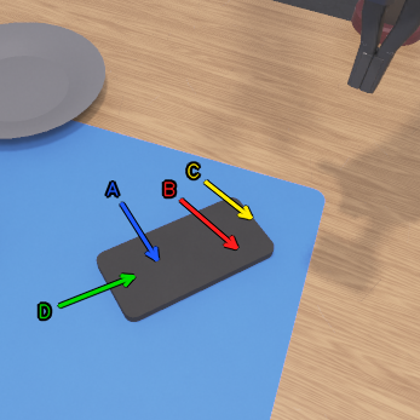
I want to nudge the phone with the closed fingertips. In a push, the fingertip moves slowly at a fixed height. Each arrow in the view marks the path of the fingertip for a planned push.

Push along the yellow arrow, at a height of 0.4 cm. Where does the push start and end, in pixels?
From (206, 182) to (250, 217)

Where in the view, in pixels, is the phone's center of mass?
(186, 255)

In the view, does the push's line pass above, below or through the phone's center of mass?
Above it

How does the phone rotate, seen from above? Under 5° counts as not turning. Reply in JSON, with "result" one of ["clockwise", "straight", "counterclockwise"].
{"result": "clockwise"}
